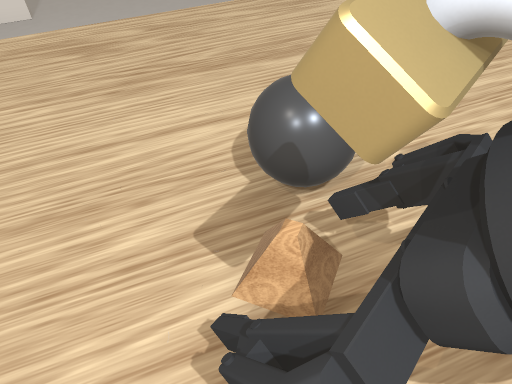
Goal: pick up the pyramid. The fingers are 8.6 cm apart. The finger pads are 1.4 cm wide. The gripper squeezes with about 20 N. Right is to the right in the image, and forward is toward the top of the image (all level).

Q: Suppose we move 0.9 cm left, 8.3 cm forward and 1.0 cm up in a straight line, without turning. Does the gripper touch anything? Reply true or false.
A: true
